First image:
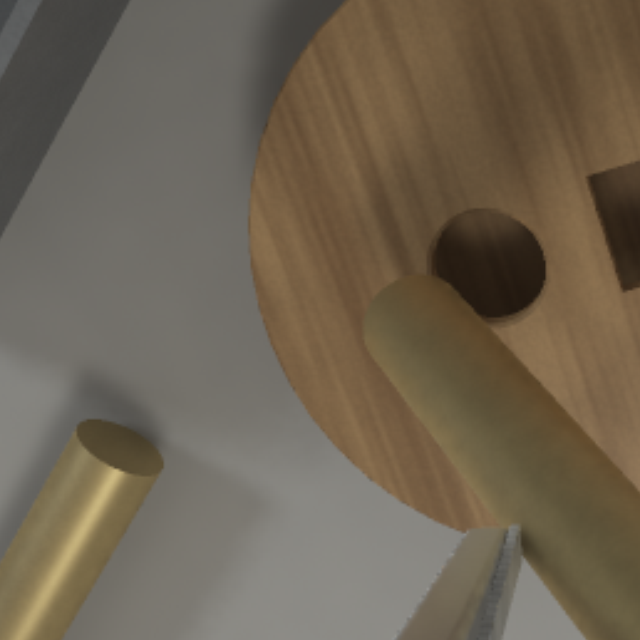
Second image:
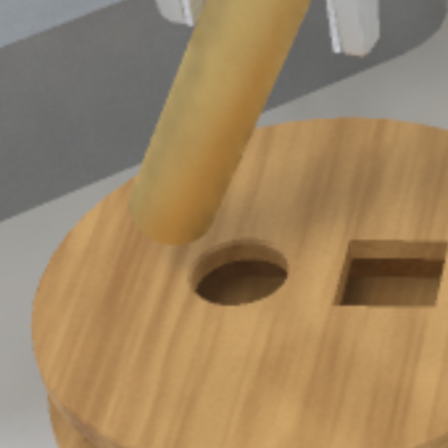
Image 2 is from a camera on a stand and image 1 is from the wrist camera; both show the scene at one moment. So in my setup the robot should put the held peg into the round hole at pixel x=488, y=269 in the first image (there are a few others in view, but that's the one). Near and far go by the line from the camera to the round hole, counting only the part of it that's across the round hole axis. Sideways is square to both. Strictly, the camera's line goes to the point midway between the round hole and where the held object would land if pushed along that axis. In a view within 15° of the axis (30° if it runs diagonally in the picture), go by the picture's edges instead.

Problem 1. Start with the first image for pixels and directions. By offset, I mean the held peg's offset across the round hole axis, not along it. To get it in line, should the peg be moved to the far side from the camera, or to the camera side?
To the camera side, 8 mm.
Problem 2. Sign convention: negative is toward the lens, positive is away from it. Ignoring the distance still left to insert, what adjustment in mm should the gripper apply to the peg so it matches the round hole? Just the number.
-8
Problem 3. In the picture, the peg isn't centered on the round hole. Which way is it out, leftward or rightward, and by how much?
Leftward, 5 mm
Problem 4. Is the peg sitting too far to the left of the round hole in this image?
Yes
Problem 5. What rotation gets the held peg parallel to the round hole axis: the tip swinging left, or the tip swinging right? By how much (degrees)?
Right, 30.0°
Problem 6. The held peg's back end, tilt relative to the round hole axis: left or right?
Right
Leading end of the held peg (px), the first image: (414, 324)
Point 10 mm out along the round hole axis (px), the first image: (479, 285)
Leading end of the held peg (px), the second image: (172, 207)
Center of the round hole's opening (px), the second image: (239, 271)
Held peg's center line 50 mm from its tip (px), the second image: (235, 54)
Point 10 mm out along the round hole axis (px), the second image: (231, 226)
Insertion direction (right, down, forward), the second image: [0.04, 0.82, 0.58]
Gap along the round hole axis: 16 mm
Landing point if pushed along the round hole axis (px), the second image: (185, 276)
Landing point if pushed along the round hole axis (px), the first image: (432, 296)
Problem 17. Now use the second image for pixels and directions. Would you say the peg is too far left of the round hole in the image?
Yes
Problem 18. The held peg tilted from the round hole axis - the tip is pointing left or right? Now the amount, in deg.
Left, 16.5°
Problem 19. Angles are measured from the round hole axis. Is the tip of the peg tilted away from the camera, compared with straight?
Yes
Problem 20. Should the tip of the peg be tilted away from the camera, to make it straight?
No
